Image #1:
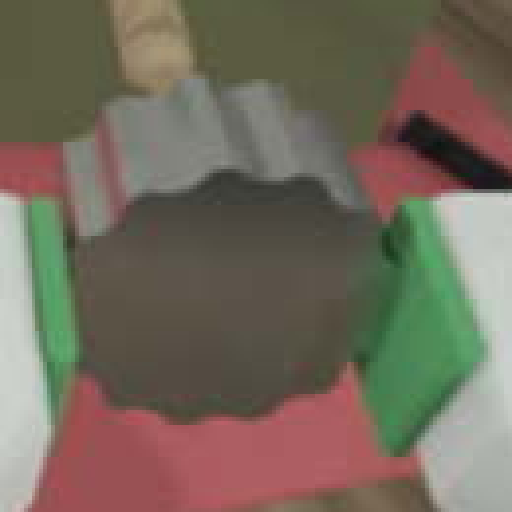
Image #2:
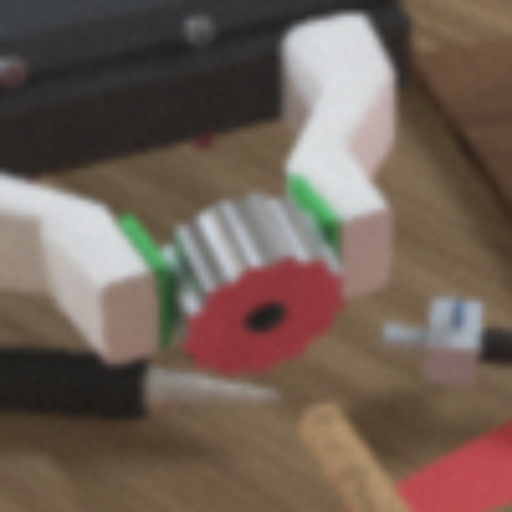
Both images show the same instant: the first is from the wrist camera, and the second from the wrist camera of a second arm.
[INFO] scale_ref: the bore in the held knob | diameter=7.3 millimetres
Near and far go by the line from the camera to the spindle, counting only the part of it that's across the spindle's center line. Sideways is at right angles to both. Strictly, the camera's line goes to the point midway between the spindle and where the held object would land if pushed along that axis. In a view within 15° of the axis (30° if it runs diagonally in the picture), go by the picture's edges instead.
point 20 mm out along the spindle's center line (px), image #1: x=198, y=227
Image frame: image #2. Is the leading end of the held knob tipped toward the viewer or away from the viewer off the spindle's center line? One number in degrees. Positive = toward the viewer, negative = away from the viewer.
-8
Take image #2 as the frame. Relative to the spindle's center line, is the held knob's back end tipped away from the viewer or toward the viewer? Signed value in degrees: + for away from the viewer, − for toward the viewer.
-8
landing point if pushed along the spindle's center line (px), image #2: x=322, y=400
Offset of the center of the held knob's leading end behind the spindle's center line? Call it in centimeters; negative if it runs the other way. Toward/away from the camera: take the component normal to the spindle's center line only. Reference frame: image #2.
-0.19
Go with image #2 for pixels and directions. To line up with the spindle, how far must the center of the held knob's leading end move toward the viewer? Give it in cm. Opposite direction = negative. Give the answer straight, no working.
-0.19
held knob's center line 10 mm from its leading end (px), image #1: x=214, y=282
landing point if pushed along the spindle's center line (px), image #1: x=156, y=57
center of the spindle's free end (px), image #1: x=162, y=78
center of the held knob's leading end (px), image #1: x=192, y=208
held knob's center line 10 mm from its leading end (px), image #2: x=242, y=271
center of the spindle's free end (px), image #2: x=315, y=415
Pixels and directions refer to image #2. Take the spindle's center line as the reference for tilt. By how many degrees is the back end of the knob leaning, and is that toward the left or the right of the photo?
7°, toward the right.
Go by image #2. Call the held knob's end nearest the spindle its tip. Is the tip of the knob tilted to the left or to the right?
The tip is tilted to the left.
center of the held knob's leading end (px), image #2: x=265, y=318
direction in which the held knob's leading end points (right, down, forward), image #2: [0.42, 0.78, -0.46]
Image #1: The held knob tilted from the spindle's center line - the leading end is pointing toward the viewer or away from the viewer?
away
